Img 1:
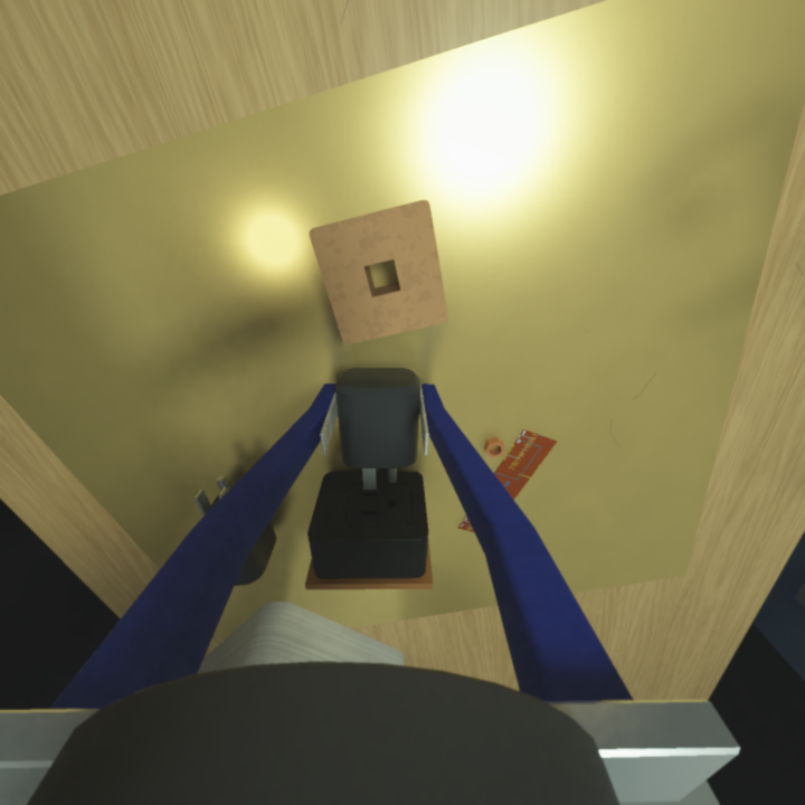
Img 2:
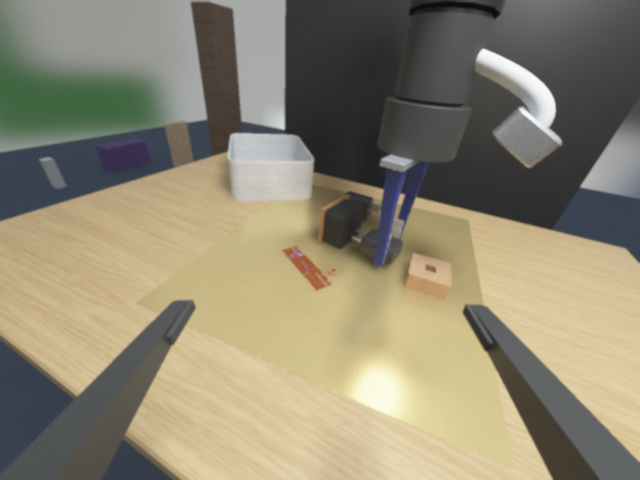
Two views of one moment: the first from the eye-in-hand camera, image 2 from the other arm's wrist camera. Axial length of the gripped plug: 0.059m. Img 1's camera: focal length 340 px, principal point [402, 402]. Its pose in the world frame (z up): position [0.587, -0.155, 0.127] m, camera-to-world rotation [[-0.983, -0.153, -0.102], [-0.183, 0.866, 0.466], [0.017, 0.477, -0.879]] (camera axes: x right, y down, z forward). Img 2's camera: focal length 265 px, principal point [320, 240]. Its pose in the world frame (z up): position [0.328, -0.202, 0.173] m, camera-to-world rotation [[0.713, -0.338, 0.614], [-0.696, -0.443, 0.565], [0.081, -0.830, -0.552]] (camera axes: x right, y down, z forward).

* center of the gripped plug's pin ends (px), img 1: [380, 480]
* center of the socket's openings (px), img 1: [379, 503]
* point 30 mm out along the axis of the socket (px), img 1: [378, 455]
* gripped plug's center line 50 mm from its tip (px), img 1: [378, 394]
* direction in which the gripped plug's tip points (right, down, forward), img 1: [-0.01, 0.88, 0.48]
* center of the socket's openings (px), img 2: [350, 227]
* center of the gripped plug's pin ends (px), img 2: [354, 235]
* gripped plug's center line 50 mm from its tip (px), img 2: [390, 250]
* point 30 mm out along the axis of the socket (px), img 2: [371, 236]
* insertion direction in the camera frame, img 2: [-0.81, -0.38, 0.45]
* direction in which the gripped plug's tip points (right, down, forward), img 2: [-0.81, -0.38, 0.45]
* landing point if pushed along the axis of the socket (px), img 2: [349, 233]
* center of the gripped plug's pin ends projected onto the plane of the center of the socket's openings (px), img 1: [380, 491]

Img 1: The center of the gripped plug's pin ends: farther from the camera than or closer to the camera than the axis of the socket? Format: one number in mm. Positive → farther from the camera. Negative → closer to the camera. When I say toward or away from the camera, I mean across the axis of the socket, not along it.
+8.8

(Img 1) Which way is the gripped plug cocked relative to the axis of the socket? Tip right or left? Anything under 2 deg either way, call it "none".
none
